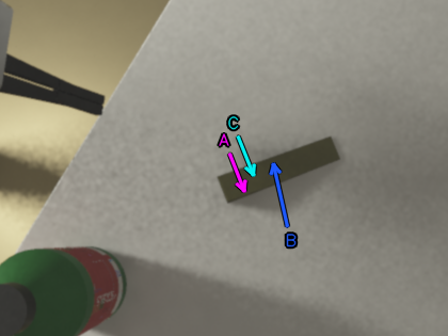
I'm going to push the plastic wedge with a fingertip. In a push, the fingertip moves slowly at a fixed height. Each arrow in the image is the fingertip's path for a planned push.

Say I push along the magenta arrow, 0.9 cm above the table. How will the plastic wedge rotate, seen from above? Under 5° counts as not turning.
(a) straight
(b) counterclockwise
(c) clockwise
b
